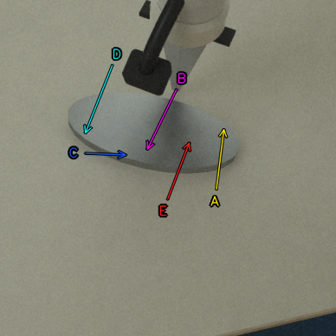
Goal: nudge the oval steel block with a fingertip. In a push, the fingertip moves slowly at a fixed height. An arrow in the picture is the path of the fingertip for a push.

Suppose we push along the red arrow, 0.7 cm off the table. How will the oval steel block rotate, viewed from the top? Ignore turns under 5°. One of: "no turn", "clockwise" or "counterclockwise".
counterclockwise

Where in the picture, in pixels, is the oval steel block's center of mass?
(151, 131)
